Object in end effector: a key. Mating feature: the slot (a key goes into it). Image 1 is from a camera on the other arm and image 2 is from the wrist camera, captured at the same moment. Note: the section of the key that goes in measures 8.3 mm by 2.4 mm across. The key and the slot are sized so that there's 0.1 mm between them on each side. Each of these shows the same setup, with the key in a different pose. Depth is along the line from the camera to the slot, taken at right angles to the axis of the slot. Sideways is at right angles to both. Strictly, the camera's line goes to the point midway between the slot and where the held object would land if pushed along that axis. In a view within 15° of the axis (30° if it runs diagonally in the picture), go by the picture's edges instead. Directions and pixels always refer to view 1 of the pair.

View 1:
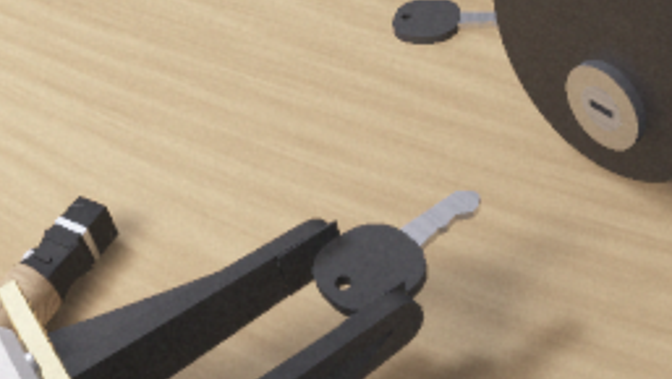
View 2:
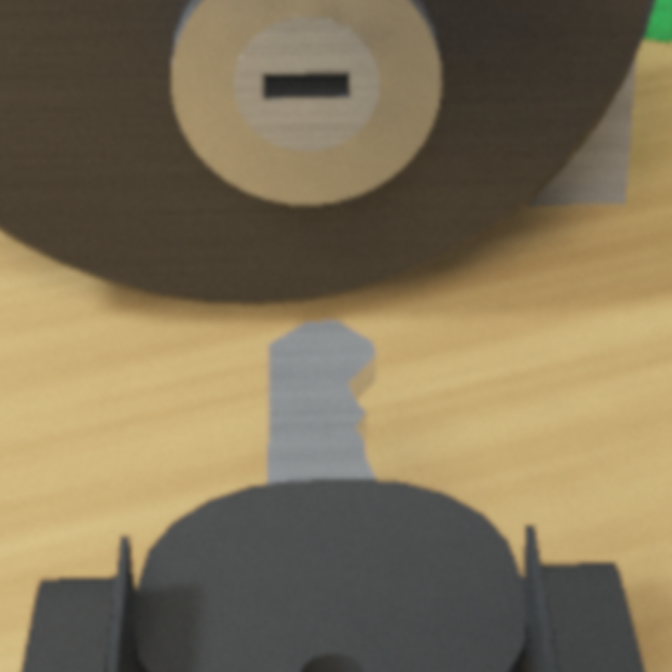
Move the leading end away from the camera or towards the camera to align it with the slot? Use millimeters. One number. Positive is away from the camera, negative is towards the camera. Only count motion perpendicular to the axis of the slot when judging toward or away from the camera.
+1

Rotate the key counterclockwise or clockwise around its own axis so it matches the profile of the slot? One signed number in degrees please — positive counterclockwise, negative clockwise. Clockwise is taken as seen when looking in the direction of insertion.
0.0

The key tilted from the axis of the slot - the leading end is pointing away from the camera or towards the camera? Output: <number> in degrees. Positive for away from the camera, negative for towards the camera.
0.0

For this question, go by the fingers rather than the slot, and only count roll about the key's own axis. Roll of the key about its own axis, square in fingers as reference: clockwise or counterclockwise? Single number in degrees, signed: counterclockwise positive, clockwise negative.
0.0

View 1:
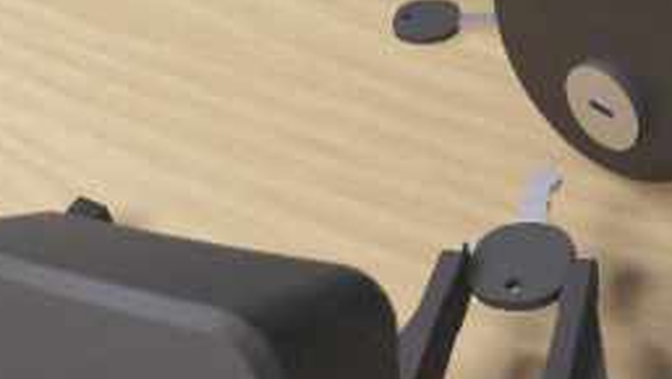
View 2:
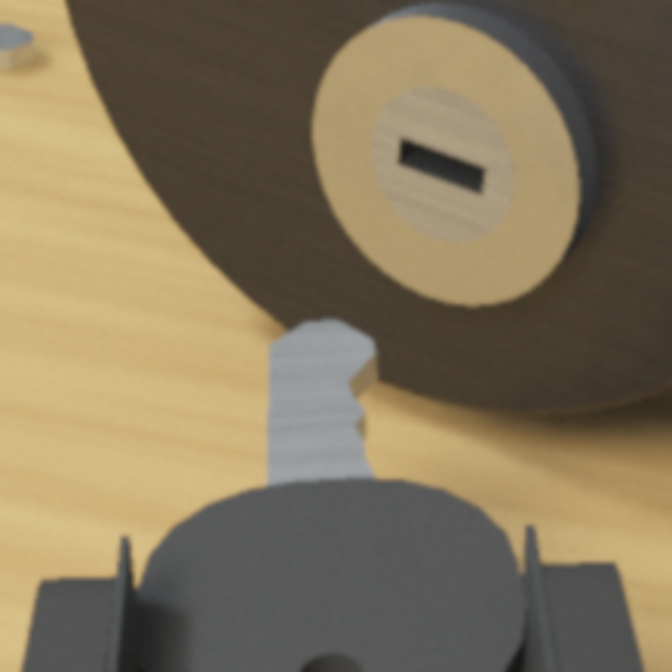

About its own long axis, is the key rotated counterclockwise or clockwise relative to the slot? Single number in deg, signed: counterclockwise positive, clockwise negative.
+8.0

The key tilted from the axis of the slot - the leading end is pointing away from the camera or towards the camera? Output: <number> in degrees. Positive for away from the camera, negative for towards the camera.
+22.4

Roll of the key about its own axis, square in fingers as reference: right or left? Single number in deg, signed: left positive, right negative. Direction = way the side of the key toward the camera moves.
+2.4

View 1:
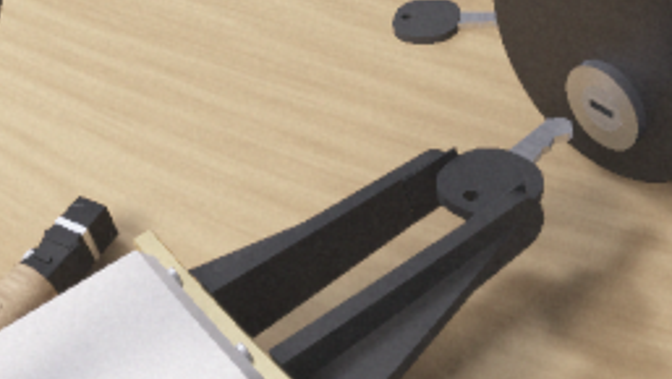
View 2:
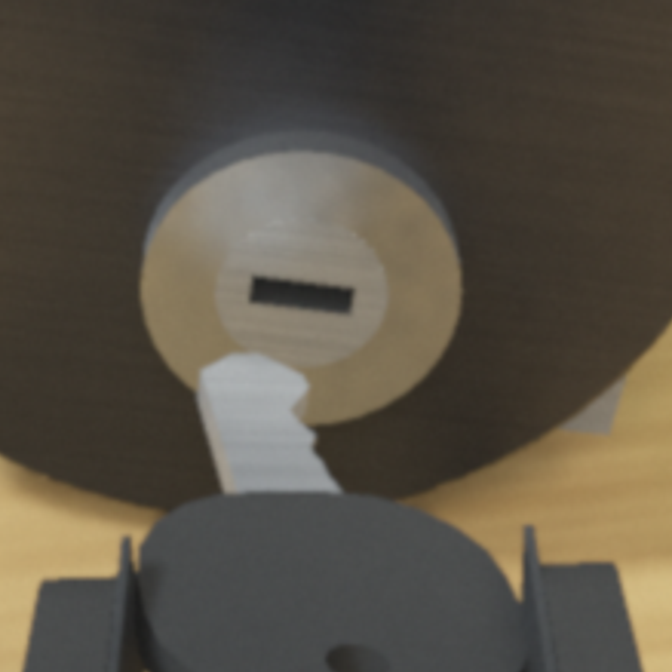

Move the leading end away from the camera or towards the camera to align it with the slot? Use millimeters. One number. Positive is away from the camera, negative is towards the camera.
-4

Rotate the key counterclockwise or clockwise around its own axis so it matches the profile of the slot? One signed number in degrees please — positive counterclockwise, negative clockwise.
+0.4

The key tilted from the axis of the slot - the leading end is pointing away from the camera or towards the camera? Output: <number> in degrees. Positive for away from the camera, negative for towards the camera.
+10.9

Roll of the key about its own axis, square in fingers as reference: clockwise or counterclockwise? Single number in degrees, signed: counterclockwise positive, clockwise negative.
-9.9

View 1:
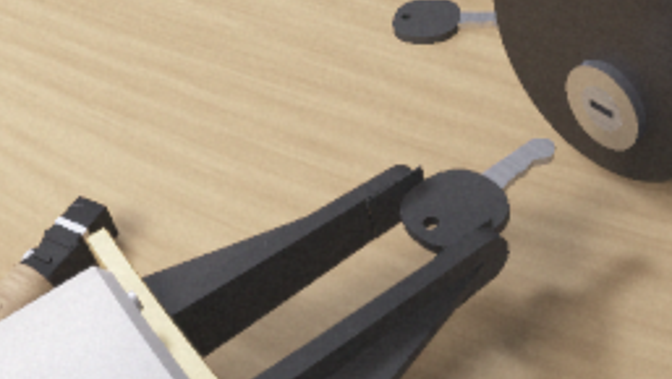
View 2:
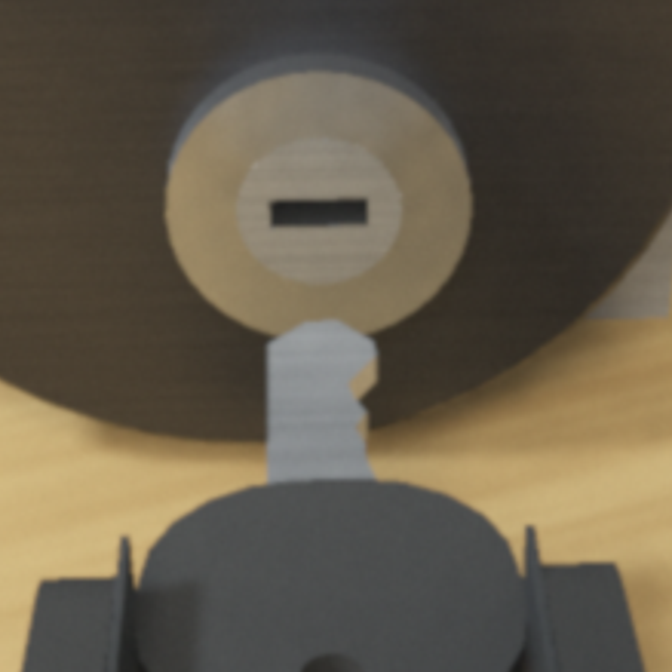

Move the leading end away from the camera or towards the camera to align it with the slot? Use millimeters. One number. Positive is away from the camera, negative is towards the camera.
0

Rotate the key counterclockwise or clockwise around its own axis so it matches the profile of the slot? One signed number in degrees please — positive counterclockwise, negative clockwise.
0.0

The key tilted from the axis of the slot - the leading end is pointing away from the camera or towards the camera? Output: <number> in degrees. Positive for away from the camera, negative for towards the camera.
0.0

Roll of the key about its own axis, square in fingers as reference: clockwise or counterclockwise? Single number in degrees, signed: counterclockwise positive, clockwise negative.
0.0

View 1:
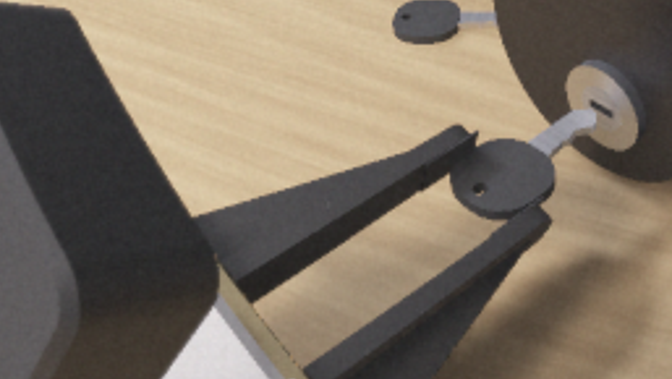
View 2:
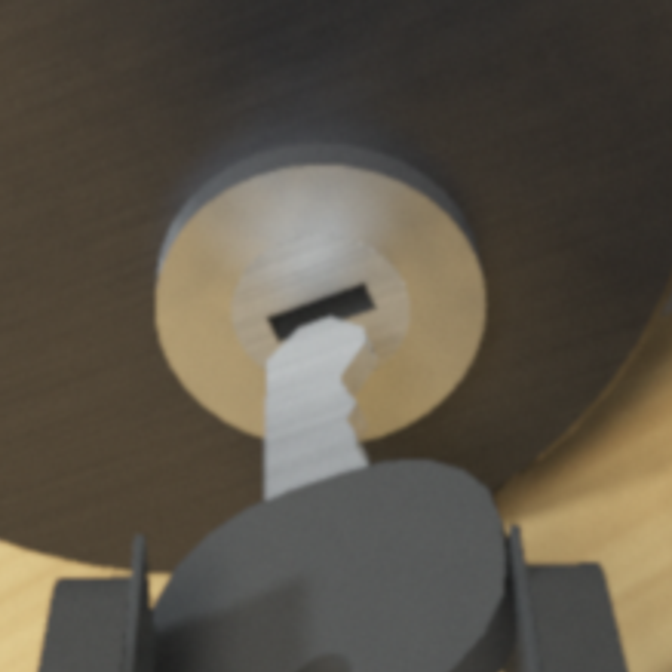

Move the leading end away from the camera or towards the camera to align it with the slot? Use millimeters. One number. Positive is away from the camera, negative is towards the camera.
0

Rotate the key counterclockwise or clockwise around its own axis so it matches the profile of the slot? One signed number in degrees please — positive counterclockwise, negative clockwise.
0.0

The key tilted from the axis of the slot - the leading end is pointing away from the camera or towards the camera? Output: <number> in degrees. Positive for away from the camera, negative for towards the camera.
0.0

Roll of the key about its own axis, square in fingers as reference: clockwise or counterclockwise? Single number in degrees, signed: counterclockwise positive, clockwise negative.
+21.0

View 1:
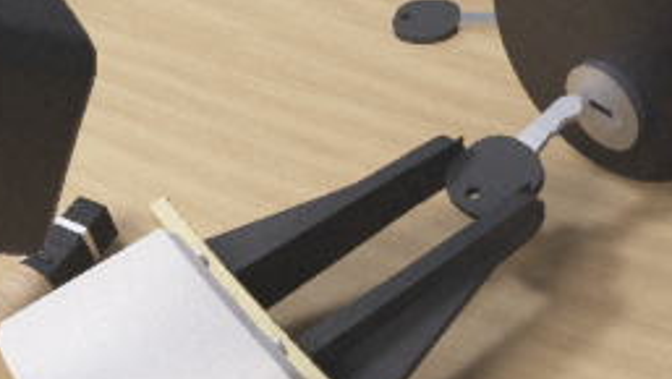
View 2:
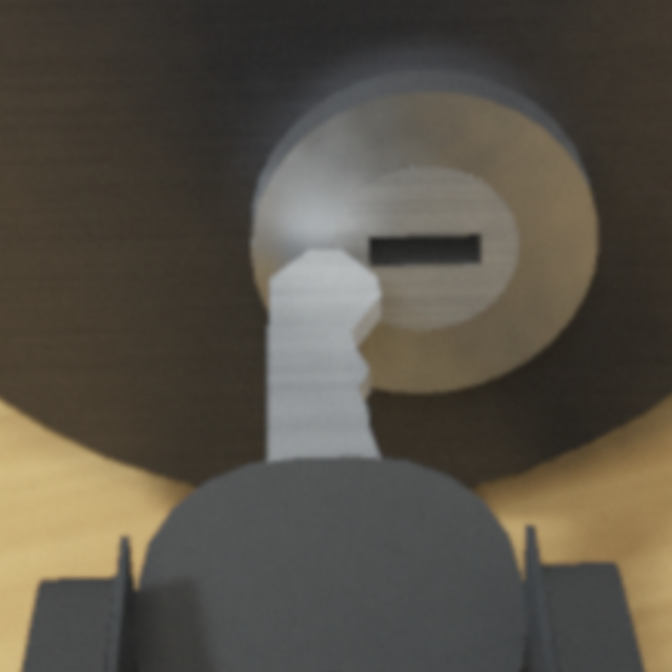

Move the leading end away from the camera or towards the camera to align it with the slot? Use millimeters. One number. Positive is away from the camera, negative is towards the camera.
-5

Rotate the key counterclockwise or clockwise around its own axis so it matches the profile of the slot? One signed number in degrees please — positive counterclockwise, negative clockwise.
0.0

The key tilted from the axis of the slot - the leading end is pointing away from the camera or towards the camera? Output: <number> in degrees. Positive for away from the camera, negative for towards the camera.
-10.1

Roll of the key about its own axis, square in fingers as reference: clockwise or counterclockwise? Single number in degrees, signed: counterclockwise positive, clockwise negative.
+0.1
